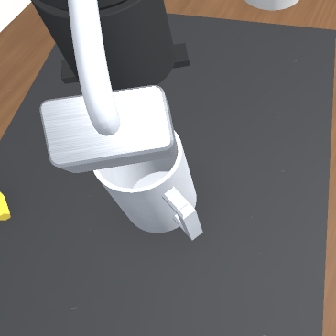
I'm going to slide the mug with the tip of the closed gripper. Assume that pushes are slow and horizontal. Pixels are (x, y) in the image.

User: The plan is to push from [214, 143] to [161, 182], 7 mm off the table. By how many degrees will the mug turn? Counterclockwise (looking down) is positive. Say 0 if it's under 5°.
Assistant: 33
